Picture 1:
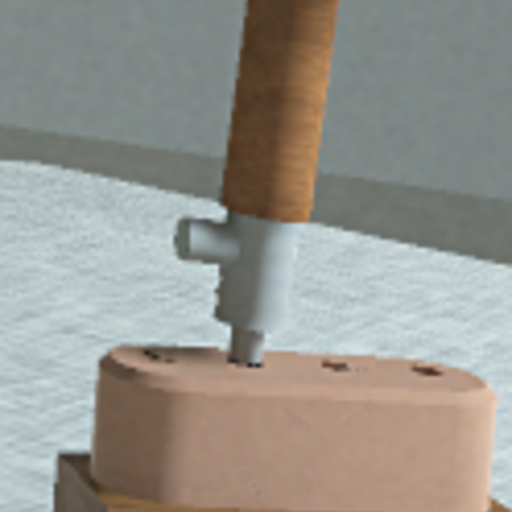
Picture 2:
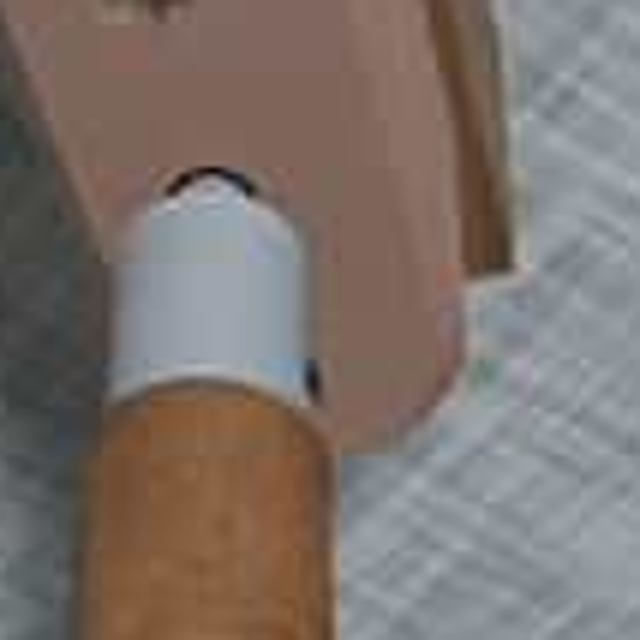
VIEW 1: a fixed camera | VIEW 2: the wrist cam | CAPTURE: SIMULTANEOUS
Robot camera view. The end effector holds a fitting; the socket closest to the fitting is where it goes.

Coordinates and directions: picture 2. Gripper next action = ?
Swing the fitting's tail end 3 degrees further from the camera, pivoting on its tip. Then slide it straight in.
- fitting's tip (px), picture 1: (244, 359)
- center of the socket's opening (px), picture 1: (244, 361)
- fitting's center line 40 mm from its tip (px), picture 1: (281, 80)
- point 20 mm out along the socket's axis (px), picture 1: (255, 220)
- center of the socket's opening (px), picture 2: (212, 206)
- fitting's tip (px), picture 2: (212, 210)
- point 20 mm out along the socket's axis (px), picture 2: (205, 472)
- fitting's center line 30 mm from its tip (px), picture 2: (202, 602)
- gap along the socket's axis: 0 mm
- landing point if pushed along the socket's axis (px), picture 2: (212, 207)
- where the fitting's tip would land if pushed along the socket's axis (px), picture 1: (244, 361)
